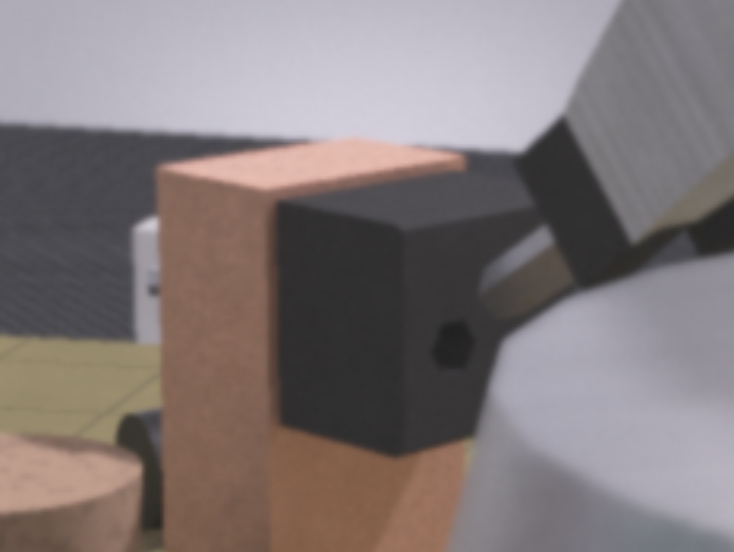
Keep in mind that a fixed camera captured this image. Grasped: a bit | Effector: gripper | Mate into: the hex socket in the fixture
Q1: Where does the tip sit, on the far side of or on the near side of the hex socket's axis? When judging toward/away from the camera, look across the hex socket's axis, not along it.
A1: Near side
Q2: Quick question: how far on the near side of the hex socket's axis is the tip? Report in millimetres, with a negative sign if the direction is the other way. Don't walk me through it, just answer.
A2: 2.3
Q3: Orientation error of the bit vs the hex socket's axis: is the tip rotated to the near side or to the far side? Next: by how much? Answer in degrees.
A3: Far side, 32°
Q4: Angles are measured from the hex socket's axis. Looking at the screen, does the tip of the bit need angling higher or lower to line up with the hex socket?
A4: Higher
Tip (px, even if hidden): (503, 292)
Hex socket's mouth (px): (453, 347)
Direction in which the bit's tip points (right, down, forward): [-0.33, 0.22, 0.92]
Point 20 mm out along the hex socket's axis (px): (568, 375)
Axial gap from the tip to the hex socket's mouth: 8.6 mm
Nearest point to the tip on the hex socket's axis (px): (501, 359)
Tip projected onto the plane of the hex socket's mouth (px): (455, 281)
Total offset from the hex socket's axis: 8.4 mm
